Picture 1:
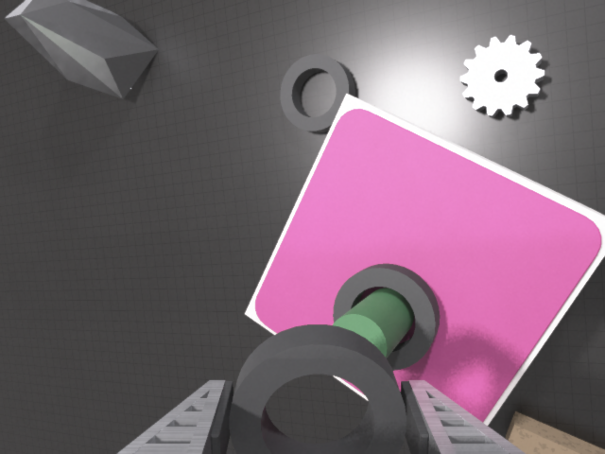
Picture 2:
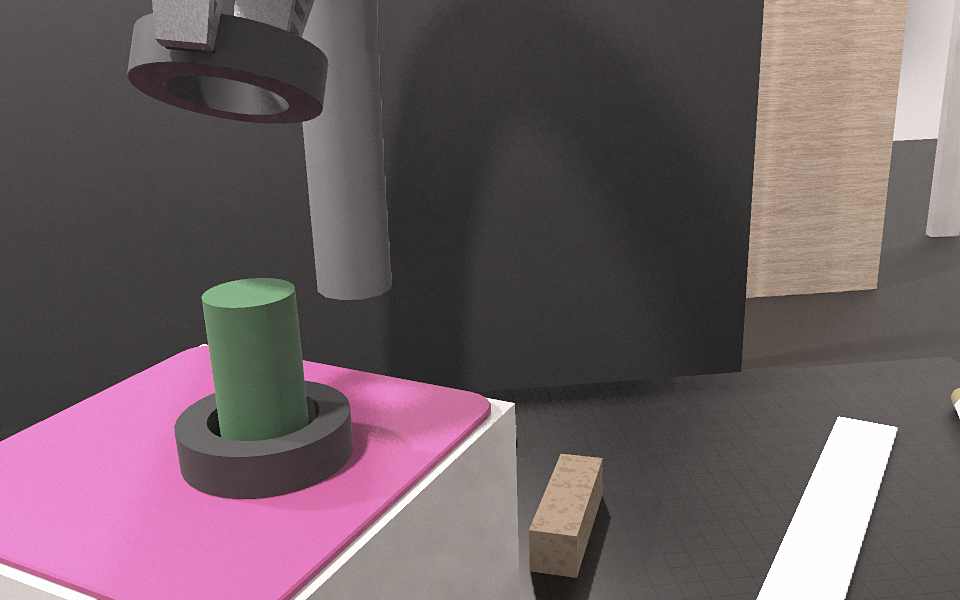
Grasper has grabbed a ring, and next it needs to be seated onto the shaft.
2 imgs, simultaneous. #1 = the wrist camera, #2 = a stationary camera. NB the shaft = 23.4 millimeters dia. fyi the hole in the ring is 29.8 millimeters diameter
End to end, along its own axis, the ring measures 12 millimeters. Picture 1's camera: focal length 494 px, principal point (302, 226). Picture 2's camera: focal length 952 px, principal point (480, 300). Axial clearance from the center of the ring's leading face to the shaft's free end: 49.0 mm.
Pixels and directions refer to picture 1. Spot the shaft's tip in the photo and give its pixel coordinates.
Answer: (356, 344)
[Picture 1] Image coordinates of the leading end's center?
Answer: (316, 398)
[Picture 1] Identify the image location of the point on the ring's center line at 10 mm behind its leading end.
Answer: (317, 420)
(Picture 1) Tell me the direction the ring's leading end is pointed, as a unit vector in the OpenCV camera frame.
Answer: [0.00, -0.24, 0.97]
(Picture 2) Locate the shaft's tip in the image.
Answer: (248, 292)
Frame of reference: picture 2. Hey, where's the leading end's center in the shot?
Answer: (227, 96)
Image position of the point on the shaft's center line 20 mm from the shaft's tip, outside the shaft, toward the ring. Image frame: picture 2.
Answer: (239, 216)
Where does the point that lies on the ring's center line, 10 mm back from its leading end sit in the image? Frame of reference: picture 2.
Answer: (232, 56)
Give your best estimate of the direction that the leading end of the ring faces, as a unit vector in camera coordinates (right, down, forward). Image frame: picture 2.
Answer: [-0.11, 0.99, -0.09]
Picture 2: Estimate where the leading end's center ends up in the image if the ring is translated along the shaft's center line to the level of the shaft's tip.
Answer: (250, 286)
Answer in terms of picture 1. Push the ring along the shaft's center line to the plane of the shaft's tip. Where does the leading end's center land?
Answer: (367, 344)
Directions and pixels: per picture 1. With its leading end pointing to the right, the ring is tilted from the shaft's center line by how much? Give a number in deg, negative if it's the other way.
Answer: -24
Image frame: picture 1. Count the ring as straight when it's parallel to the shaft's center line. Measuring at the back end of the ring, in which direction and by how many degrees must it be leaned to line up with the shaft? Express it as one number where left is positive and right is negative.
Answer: +24°
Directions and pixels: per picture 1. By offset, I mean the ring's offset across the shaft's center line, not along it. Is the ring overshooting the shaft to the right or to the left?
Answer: right
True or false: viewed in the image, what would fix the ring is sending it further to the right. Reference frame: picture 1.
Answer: False
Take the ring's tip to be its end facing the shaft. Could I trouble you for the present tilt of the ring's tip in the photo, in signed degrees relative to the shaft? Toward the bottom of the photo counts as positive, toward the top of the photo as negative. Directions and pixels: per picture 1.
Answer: -8°
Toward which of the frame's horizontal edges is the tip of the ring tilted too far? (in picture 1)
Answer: Toward the top edge
